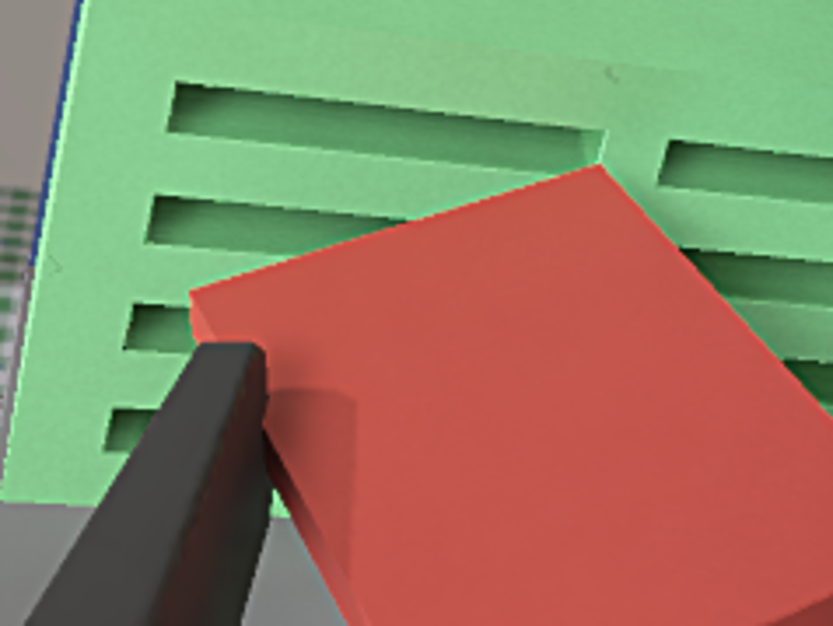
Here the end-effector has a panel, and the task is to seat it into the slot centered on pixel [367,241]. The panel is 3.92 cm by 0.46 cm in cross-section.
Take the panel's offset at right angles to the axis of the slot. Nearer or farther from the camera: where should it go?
farther
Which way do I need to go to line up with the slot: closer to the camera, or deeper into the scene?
Deeper into the scene.
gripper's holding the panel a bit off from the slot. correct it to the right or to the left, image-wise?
to the left
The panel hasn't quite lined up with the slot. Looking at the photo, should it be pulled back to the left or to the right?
It should be pulled back to the left.
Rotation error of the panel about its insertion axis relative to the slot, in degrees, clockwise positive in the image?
-13.5
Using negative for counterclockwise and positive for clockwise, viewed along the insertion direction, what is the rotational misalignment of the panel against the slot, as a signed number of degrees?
-13.5°
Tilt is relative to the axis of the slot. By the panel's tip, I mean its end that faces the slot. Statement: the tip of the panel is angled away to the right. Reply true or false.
false
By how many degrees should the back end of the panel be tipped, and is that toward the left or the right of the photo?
18.4°, toward the left.
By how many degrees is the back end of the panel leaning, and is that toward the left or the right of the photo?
18.4°, toward the right.
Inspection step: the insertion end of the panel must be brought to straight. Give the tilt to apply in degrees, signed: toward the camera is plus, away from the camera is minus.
-4.8°
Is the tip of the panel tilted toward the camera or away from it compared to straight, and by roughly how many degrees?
Toward the camera, 4.8°
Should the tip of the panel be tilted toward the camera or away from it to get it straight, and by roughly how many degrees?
Away from the camera, 4.8°
